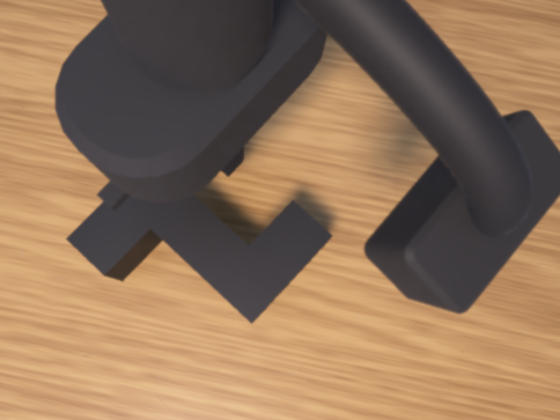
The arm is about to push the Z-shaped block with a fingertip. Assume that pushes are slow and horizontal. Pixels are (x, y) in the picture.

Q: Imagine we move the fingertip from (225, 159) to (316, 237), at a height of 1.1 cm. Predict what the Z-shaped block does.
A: It slides, and turns clockwise by about 20° (seen from above).
